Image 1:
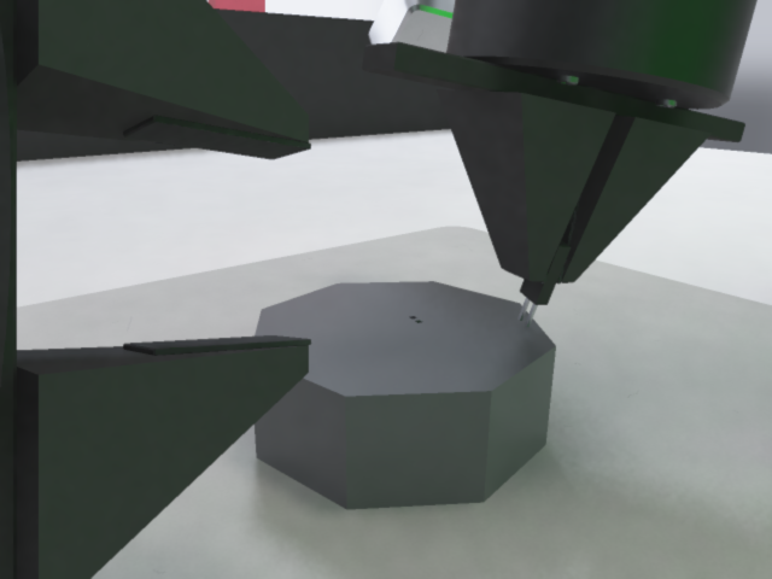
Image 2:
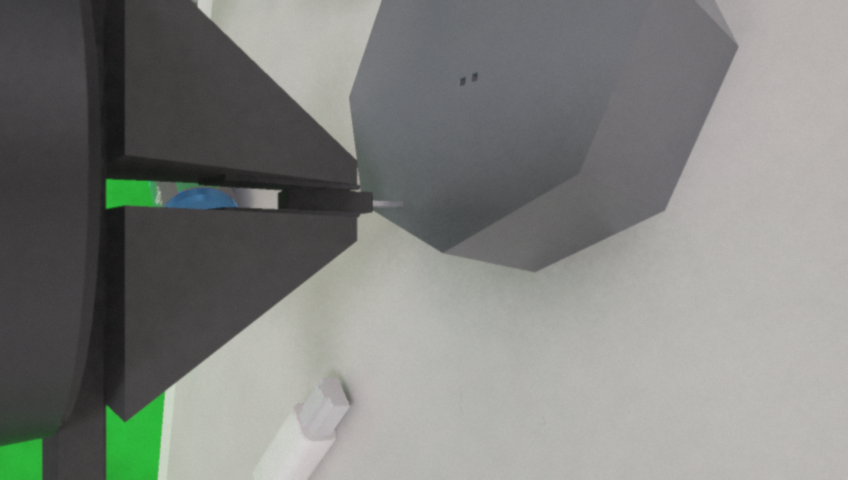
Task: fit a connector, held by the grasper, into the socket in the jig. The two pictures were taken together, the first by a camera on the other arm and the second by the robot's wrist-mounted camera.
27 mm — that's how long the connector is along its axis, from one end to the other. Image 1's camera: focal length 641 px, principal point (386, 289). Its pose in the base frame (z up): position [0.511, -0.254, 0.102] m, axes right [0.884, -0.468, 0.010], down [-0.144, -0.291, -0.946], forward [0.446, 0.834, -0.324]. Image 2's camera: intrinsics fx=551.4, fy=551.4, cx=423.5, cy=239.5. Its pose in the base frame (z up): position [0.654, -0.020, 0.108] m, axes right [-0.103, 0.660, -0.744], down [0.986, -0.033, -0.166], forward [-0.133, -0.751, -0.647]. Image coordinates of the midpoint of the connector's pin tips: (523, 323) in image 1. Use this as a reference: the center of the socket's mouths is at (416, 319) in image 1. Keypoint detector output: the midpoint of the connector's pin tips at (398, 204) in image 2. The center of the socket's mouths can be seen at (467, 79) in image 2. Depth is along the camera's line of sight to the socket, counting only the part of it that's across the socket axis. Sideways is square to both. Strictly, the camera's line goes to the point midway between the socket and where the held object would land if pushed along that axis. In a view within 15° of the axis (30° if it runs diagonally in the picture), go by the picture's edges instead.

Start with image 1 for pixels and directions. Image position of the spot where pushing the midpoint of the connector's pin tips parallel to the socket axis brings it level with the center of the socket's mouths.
(523, 325)

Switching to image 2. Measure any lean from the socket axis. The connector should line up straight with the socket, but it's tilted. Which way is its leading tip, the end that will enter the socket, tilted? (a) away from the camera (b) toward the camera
b

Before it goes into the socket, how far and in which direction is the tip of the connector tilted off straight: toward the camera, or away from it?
8° toward the camera

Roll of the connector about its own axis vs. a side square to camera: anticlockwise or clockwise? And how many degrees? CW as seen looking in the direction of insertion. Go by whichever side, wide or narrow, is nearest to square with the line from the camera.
anticlockwise, 5°

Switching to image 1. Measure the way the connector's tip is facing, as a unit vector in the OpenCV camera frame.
[-0.25, 0.87, 0.42]

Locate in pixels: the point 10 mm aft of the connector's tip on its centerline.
(535, 293)

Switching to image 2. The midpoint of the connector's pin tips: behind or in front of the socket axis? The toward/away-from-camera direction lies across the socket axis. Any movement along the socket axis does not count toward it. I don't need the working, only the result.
behind

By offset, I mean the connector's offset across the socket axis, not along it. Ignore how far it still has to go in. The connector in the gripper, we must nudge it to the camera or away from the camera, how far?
To the camera, 6.7 mm.

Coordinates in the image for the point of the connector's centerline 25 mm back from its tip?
(291, 201)

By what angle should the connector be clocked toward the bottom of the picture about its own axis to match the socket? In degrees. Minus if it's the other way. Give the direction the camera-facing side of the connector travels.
-2

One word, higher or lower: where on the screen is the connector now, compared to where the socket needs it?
lower

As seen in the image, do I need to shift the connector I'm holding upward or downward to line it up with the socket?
upward

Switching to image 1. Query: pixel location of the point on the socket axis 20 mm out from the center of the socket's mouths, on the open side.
(417, 255)

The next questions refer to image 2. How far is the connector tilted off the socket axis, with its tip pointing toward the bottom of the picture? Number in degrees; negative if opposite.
-13

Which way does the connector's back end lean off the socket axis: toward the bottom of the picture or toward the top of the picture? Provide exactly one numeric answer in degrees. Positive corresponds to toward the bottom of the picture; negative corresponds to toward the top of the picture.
13

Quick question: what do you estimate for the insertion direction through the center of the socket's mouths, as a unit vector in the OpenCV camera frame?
[0.74, 0.17, 0.65]

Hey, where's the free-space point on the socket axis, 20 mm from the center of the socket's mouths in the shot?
(394, 42)

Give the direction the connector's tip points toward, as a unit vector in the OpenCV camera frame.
[0.87, 0.00, 0.49]

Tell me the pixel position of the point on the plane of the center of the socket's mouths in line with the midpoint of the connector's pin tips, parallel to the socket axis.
(401, 205)

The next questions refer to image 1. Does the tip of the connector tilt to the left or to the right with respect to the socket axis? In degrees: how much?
left, 15°

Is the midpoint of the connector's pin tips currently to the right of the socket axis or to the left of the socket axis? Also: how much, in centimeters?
right, 3.16 cm

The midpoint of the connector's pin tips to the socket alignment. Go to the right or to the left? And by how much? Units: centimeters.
left, 3.16 cm
